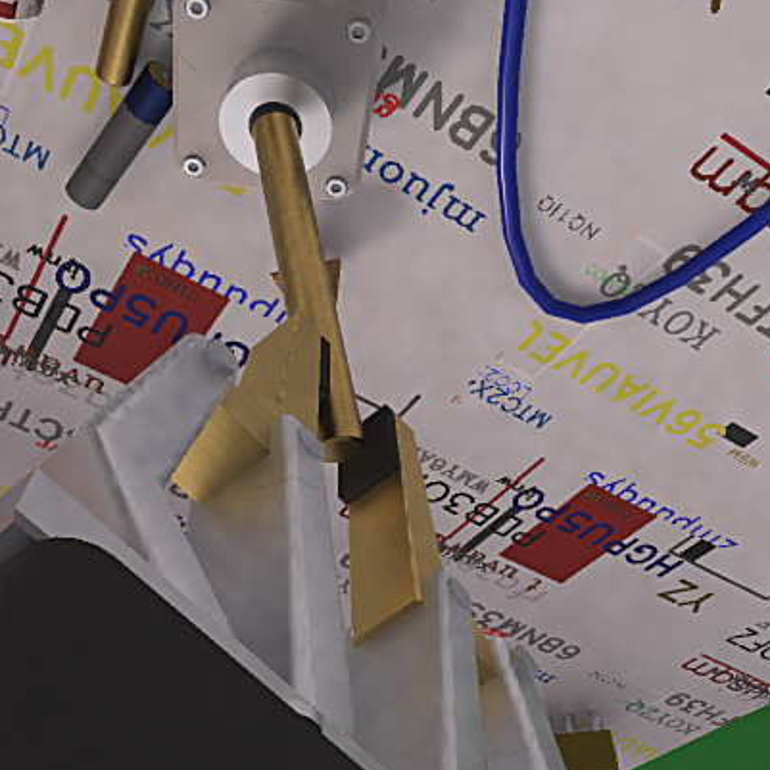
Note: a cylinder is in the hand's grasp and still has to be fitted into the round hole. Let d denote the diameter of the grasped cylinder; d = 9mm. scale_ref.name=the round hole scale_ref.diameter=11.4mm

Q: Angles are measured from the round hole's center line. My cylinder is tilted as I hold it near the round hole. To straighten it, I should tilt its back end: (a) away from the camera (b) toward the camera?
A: b

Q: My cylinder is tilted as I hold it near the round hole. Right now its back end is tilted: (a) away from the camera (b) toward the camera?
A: a

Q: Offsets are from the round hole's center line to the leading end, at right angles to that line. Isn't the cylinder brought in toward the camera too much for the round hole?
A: Yes

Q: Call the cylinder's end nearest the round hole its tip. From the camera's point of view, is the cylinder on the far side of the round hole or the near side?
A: The near side

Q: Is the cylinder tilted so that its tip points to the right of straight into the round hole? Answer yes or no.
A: no
